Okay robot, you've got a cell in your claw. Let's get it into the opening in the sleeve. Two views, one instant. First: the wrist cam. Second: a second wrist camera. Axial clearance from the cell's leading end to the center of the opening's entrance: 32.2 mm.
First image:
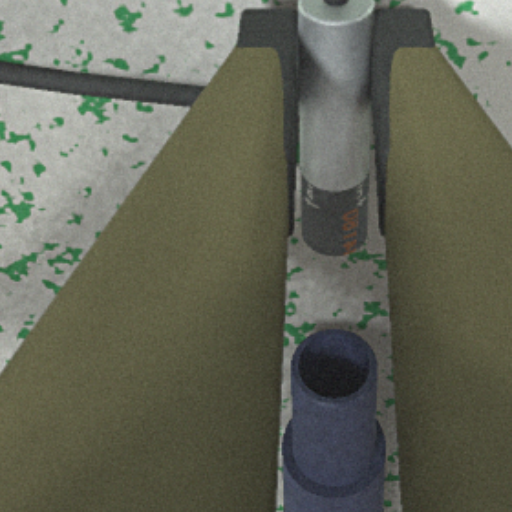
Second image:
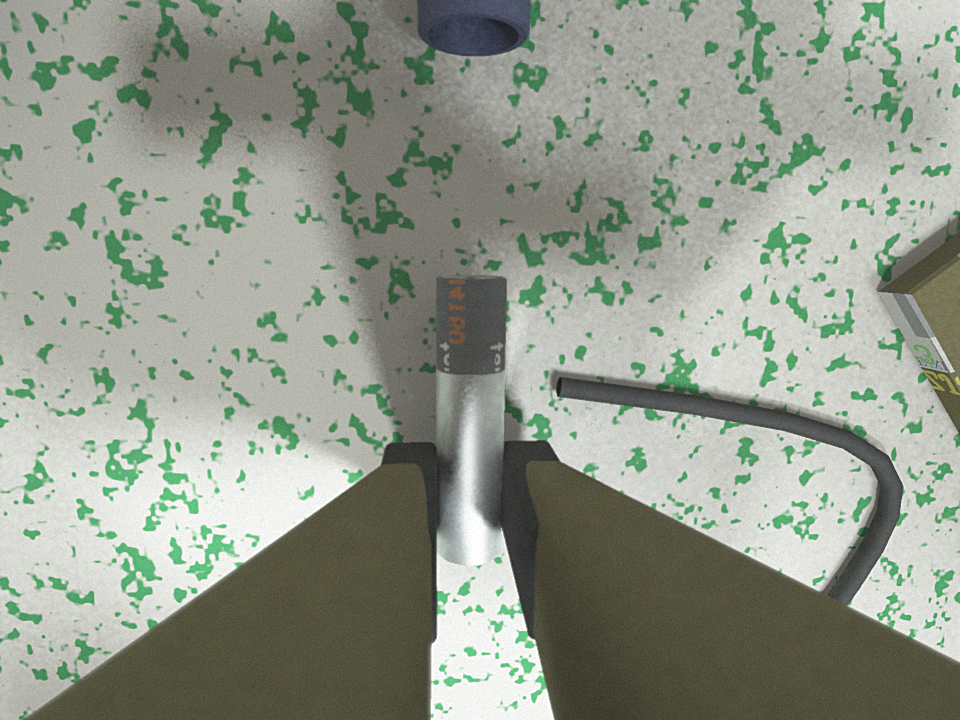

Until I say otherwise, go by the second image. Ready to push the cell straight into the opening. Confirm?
Yes. It's lined up and straight, so push it straight in.
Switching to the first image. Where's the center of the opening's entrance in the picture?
(334, 365)
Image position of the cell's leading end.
(334, 231)
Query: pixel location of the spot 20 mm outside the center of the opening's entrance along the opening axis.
(334, 284)
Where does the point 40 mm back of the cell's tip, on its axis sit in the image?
(335, 24)
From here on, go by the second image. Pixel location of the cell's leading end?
(471, 275)
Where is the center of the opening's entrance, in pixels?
(473, 37)
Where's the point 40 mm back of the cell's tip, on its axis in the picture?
(469, 526)
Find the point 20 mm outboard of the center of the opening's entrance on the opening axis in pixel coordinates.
(472, 189)
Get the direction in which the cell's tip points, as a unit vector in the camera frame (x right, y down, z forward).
[0.01, -0.98, -0.19]
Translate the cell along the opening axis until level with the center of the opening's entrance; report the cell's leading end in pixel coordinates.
(473, 36)
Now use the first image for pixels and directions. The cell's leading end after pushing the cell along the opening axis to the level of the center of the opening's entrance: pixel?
(334, 365)
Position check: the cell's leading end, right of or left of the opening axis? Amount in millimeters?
0.0 mm
